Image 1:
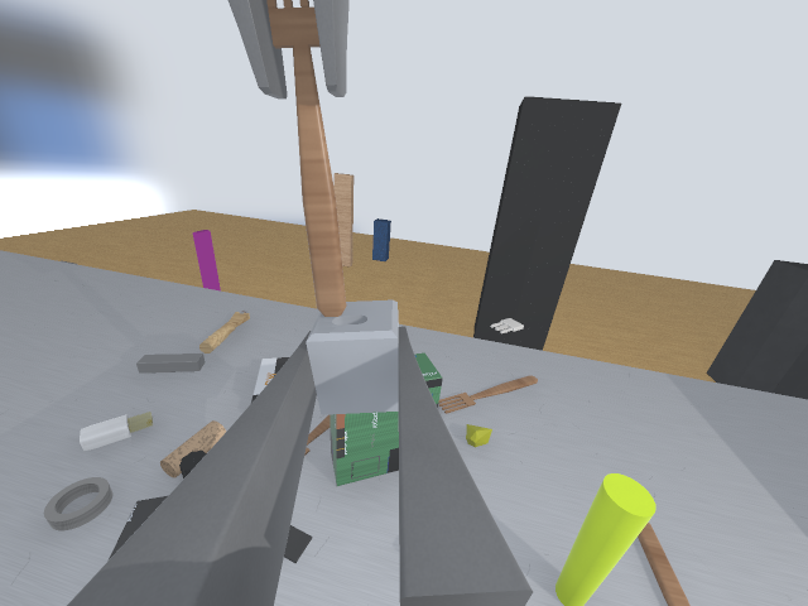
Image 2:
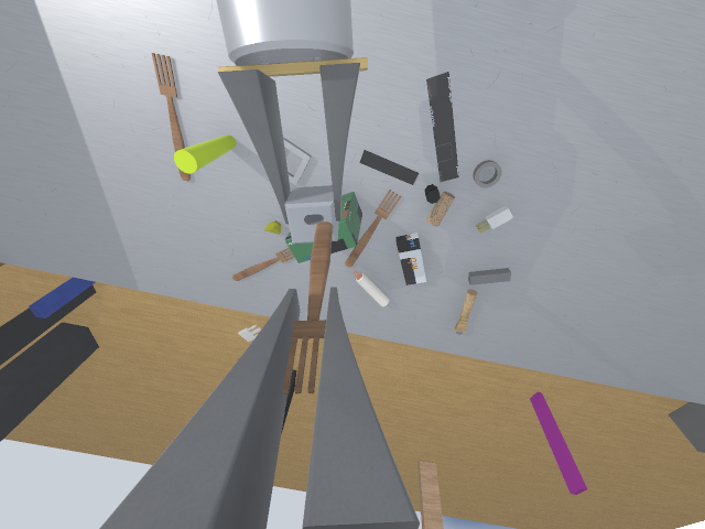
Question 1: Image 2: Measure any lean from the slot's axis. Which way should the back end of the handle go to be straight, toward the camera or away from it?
Toward the camera, by 6°.

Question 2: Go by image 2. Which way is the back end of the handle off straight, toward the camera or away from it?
Away from the camera, by 6°.

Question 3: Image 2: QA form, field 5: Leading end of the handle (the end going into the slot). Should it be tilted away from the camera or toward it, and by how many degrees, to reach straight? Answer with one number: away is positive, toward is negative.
6°

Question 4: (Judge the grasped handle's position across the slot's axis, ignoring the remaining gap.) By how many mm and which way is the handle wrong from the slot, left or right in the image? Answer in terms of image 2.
9 mm right

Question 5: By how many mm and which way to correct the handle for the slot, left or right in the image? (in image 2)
9 mm left

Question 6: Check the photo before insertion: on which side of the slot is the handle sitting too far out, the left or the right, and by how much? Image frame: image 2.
The right, 9 mm
